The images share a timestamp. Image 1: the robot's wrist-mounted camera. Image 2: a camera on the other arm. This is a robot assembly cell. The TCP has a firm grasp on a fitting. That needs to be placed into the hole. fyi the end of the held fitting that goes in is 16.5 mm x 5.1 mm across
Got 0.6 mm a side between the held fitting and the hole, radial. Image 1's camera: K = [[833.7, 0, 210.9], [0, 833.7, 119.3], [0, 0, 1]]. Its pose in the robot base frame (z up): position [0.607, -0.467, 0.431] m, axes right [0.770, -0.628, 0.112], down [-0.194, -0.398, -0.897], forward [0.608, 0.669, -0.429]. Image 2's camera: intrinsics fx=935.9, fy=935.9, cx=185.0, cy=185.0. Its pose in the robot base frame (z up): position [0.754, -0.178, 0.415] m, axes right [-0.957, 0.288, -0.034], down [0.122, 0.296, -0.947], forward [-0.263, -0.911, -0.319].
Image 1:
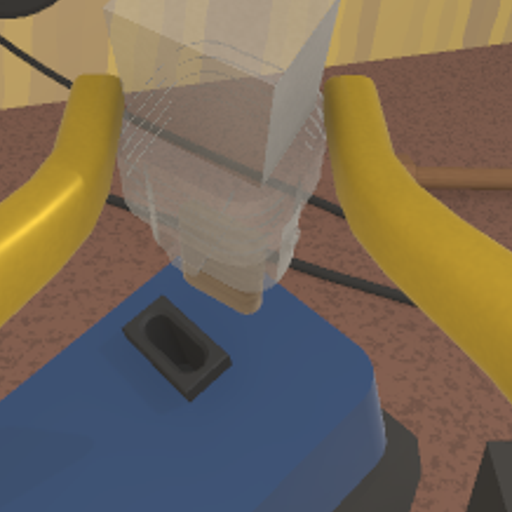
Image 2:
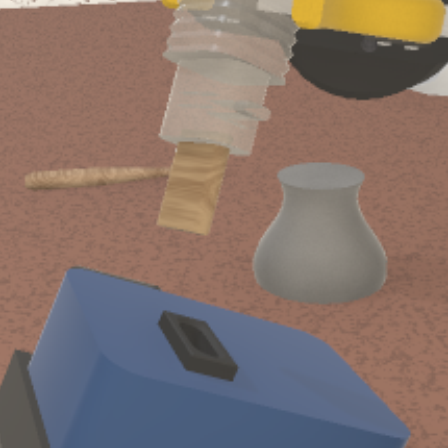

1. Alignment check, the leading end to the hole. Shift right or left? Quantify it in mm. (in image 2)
14 mm right
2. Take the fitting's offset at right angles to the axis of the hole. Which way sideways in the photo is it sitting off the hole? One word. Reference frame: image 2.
left
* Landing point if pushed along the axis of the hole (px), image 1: (242,345)
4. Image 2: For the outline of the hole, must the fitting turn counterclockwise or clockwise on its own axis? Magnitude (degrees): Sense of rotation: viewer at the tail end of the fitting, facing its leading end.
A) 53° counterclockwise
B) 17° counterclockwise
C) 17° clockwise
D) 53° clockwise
C
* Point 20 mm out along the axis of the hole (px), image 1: (146,283)
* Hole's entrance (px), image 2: (200,336)
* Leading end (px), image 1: (221,288)
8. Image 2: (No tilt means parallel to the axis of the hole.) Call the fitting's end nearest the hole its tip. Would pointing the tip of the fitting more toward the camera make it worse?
Yes
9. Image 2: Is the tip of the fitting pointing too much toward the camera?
Yes
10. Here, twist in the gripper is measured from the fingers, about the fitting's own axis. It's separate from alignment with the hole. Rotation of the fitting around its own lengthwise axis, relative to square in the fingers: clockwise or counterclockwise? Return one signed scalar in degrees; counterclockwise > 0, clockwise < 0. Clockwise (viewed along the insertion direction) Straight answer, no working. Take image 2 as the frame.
-30
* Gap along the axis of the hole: 20 mm
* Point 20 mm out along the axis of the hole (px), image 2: (233,258)
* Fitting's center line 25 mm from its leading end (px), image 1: (222,224)
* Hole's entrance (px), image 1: (172,340)
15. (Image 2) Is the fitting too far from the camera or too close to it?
Too far from the camera, by 7 mm.
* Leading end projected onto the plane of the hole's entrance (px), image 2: (150,304)
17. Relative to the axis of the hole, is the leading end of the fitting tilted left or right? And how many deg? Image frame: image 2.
9° right
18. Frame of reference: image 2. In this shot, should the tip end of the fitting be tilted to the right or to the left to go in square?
It should be tilted to the left.
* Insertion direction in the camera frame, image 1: [0.23, 0.73, 0.65]
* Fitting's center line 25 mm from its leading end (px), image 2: (208,128)
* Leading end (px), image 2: (181,230)
